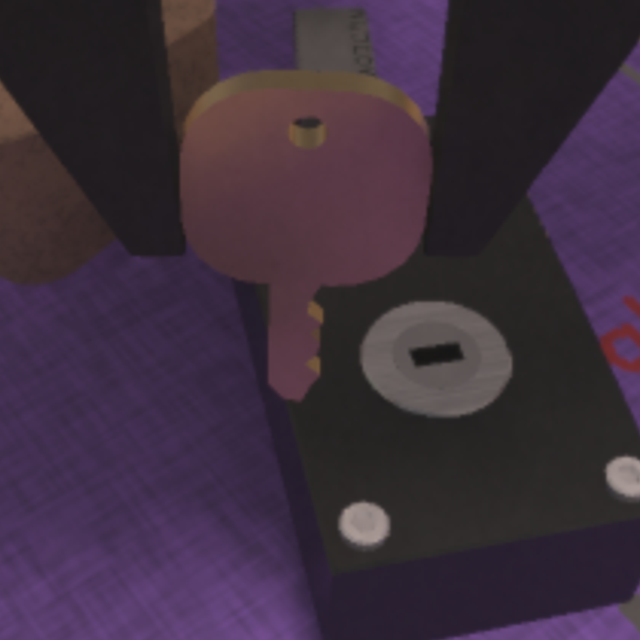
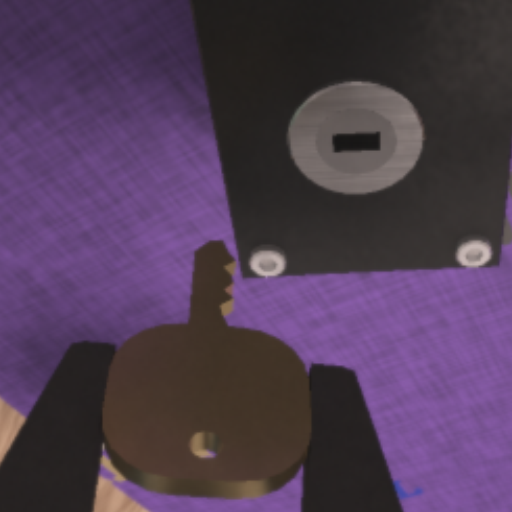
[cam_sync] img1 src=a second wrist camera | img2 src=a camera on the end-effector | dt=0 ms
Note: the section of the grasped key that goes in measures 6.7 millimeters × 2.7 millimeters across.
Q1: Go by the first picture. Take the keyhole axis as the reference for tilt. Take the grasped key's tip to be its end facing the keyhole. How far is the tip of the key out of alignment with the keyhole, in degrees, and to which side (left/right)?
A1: 2 degrees, left
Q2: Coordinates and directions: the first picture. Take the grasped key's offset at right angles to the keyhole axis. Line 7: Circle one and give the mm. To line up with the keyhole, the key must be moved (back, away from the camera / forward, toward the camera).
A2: Back, away from the camera, 17 mm
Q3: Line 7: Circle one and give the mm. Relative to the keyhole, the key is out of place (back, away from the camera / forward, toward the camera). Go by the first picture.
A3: Forward, toward the camera, 17 mm
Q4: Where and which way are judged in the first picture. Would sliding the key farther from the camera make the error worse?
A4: No
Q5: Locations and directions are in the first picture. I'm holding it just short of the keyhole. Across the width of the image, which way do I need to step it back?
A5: To the right.
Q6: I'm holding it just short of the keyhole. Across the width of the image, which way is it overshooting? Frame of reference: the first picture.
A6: To the left.
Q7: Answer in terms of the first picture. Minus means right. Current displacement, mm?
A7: 19 mm
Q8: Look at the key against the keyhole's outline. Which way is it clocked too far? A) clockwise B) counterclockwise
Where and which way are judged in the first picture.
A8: A
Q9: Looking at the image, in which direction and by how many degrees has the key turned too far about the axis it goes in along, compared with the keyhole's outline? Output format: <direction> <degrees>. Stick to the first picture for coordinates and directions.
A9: clockwise 12
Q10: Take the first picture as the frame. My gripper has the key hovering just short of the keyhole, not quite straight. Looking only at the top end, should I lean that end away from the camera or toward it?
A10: Toward the camera.
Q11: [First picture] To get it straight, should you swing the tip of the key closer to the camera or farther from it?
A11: farther
